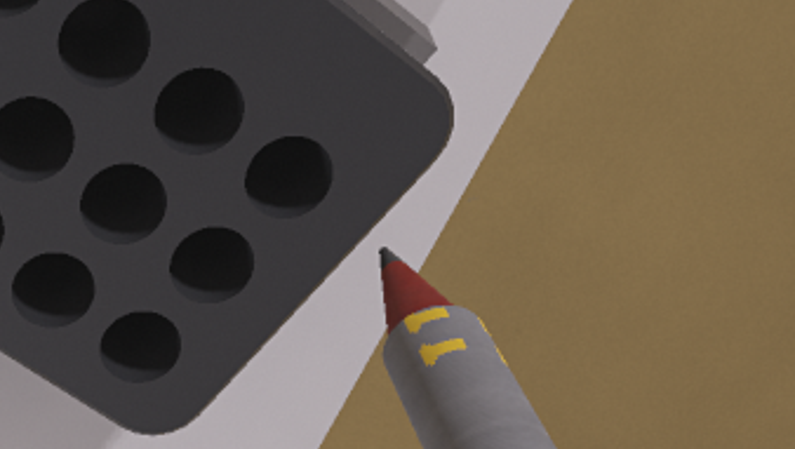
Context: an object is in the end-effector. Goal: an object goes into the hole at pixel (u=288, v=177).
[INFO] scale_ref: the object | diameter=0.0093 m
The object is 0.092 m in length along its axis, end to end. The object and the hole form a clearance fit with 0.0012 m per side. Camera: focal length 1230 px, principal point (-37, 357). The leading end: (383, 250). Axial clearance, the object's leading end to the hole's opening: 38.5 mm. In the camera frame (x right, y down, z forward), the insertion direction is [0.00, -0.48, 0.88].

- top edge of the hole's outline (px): (294, 135)
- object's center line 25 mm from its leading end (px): (465, 407)
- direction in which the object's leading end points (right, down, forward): [-0.01, -0.61, 0.79]
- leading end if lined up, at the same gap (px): (374, 305)
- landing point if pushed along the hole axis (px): (294, 132)
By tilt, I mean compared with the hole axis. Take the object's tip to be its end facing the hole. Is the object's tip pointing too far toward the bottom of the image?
No
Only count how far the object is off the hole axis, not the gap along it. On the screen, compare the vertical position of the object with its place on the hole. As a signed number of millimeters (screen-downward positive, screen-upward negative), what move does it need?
+6.3 mm
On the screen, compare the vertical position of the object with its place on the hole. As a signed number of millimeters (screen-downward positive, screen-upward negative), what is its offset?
-6.3 mm
